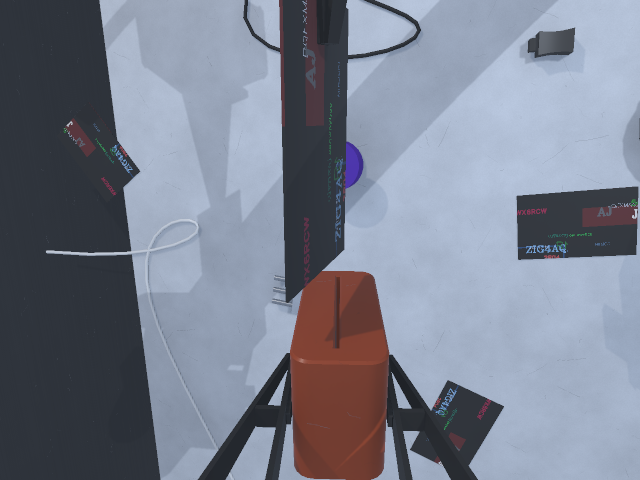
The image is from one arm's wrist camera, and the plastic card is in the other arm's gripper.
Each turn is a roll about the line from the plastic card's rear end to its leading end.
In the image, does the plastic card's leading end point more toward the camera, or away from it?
away

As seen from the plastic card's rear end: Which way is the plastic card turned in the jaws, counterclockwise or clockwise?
counterclockwise

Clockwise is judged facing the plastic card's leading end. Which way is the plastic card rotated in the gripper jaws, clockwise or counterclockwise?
clockwise
